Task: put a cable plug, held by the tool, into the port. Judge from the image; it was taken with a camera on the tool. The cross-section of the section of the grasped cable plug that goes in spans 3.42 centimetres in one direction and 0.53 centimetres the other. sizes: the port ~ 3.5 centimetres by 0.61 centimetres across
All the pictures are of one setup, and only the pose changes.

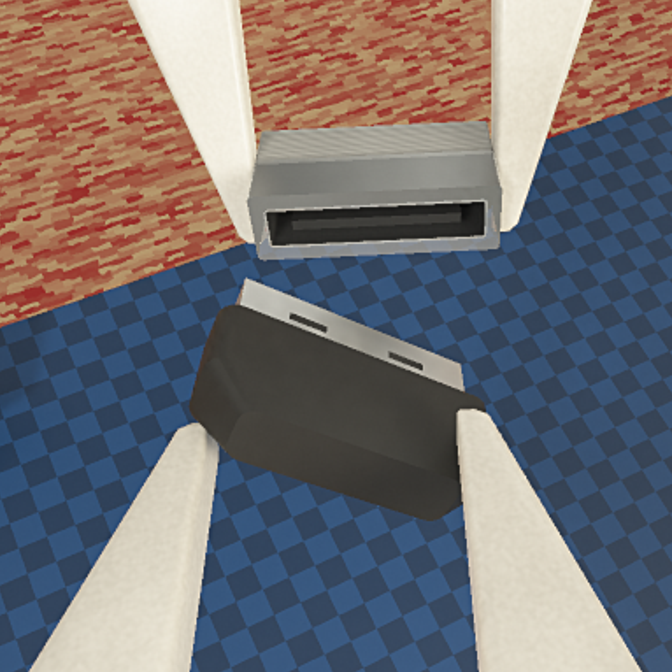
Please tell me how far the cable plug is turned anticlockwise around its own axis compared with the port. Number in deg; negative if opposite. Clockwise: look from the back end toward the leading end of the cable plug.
-29
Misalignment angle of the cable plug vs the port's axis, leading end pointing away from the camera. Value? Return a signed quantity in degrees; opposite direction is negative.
4
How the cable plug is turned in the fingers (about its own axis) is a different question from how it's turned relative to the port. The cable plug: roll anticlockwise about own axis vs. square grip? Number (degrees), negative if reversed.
-29
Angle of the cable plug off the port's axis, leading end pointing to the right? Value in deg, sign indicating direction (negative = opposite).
0
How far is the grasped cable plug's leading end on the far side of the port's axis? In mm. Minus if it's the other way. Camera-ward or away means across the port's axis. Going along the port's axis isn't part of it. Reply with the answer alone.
6.1
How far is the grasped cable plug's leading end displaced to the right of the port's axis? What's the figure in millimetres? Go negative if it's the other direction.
-3.8
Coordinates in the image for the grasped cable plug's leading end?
[351, 336]
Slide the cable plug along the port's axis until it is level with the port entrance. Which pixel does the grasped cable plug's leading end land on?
[353, 256]

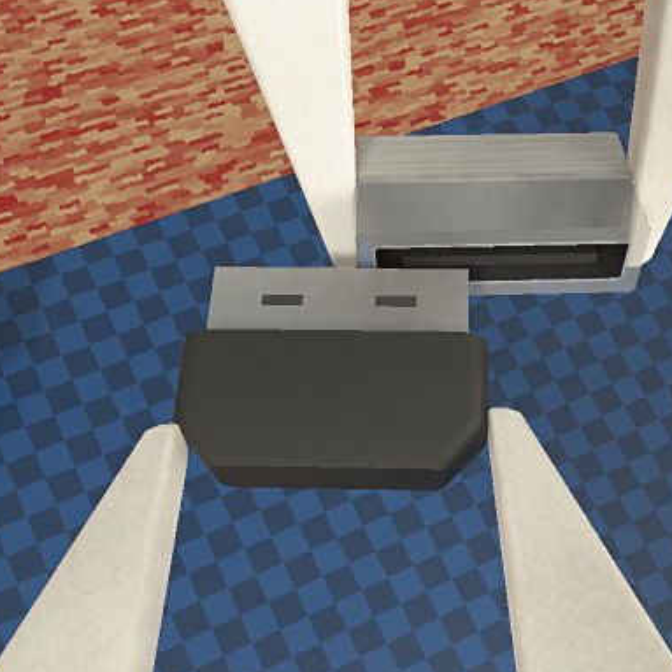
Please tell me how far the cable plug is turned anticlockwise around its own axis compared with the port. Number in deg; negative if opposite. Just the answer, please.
2
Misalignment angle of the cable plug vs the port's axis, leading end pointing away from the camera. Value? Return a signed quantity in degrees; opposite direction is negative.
-16
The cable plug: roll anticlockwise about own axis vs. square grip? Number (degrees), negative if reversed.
1
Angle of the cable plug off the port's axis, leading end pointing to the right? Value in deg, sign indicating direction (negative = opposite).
5
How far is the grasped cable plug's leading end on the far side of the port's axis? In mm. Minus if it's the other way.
-1.5
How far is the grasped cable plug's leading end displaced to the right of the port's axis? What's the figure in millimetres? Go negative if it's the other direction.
-22.0
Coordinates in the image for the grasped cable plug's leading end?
[343, 278]
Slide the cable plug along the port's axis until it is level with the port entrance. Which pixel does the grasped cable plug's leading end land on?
[343, 267]

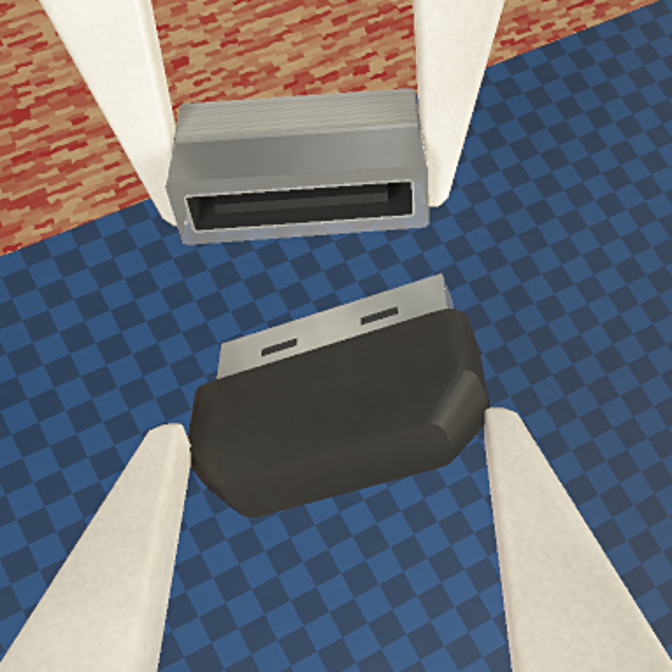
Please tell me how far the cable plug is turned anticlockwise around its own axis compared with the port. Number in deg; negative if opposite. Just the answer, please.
17
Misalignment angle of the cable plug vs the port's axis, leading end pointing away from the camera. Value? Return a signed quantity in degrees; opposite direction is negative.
4
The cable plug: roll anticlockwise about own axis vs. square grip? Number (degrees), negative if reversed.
17
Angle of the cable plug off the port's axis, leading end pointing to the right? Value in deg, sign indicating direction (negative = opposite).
1
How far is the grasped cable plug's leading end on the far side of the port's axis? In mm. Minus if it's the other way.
4.3
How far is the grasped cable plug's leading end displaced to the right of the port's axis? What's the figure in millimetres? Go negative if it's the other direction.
4.8
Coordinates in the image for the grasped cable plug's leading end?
[335, 322]
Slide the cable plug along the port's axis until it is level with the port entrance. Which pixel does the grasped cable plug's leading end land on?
[332, 229]

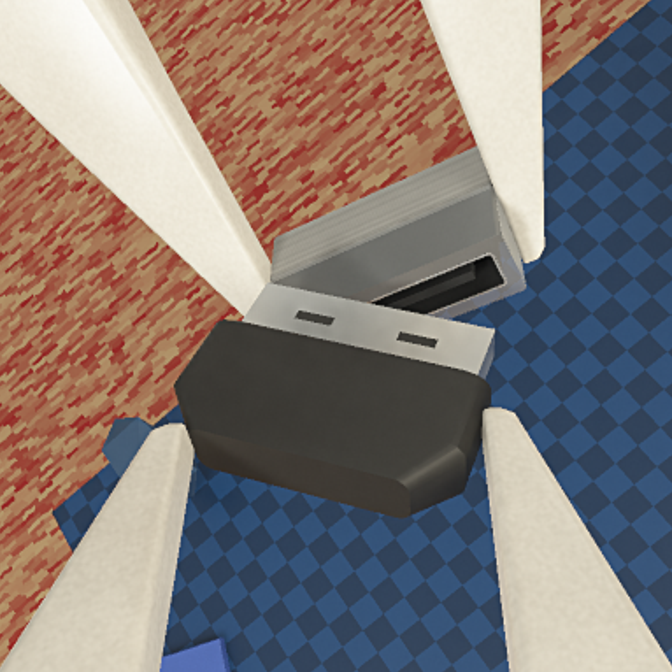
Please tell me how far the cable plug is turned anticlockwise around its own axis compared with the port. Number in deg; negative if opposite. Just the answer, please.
-24
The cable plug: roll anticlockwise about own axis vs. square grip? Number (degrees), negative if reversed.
0
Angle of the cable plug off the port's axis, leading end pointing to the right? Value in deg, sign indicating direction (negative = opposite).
21
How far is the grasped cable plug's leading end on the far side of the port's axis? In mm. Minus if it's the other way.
-5.3
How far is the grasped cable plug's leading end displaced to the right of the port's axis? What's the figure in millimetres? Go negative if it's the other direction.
-2.0
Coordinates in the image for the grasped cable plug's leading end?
[379, 318]
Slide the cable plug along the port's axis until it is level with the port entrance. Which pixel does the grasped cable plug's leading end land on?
[378, 284]

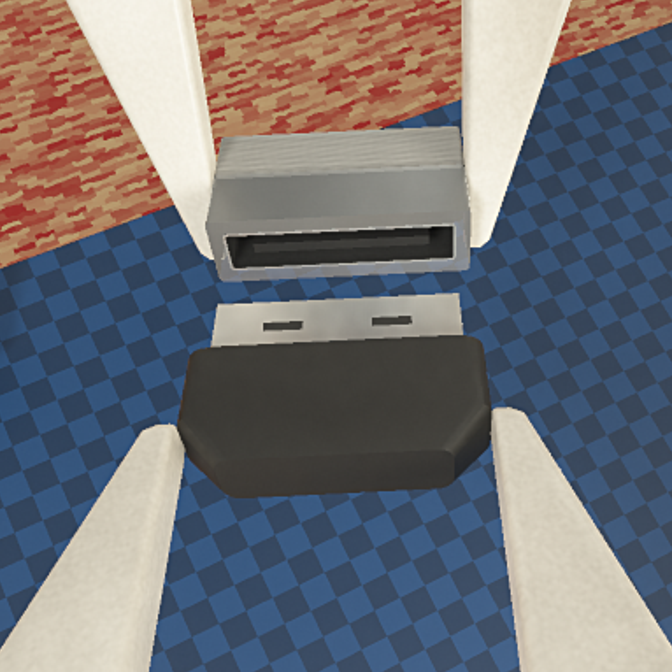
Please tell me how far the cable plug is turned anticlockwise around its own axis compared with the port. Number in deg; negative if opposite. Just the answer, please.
0
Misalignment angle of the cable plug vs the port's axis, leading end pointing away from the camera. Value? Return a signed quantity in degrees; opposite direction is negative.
0
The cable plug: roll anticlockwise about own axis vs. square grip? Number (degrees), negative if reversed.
0
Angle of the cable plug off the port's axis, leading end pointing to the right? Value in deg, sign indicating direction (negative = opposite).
0
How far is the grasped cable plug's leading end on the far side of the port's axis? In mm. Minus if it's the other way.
0.0
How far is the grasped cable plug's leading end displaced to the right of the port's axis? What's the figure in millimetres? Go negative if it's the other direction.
0.0
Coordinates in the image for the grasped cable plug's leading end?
[340, 311]
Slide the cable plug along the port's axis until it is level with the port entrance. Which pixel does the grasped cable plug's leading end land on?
[341, 247]

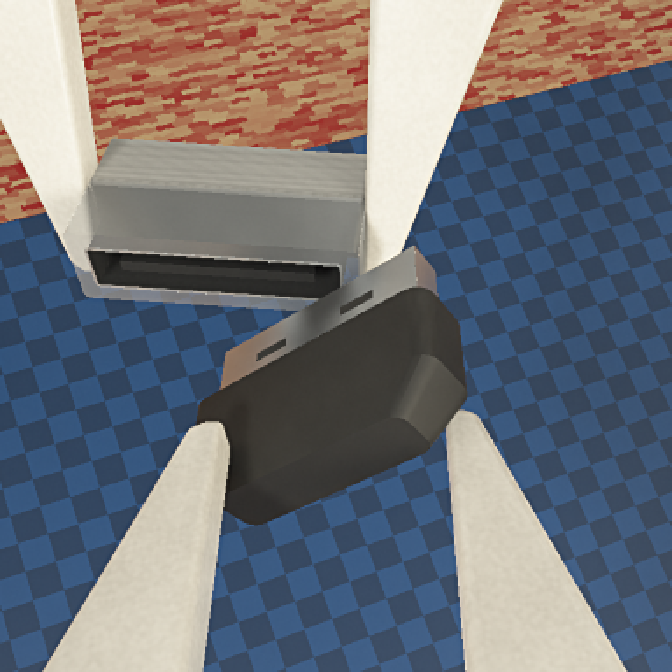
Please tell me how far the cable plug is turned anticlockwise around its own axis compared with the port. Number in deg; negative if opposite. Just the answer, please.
36
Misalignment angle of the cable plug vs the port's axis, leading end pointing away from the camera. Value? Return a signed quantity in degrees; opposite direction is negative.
2
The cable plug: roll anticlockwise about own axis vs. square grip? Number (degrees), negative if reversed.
32
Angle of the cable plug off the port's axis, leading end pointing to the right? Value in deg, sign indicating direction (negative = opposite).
-5
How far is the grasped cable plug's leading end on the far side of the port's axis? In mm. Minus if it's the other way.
0.1
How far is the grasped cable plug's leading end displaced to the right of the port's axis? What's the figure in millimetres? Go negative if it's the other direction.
16.0
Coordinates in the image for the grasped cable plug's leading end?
[325, 312]
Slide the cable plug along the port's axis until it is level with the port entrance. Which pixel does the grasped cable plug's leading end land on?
[326, 305]

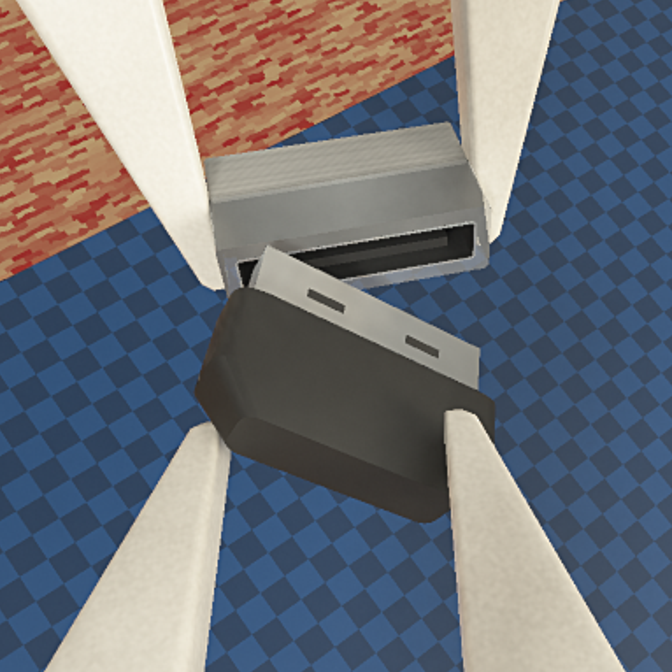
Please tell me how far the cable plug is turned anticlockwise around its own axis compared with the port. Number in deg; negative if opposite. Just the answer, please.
-32
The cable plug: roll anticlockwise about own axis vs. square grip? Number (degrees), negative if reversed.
-32
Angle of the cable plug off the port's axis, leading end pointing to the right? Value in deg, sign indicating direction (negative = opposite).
18
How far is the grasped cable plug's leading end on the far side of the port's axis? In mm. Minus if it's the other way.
2.5
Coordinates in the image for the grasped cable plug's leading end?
[370, 310]
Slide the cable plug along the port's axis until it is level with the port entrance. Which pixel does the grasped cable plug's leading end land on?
[360, 273]

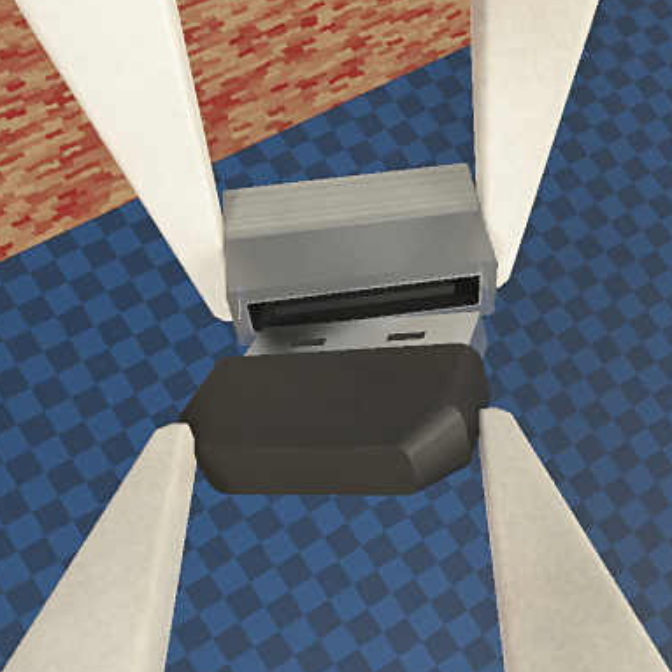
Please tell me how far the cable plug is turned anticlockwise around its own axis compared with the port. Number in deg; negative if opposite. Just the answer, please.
14
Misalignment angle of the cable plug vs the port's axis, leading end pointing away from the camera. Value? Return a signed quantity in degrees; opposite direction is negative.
13
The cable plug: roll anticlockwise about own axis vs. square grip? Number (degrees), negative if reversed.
13
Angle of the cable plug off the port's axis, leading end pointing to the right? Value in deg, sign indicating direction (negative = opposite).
22
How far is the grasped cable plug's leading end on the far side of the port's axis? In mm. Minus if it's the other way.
-0.2
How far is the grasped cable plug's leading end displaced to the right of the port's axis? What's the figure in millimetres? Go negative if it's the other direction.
0.1
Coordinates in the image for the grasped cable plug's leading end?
[371, 334]
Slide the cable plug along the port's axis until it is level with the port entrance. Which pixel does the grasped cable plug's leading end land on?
[366, 302]
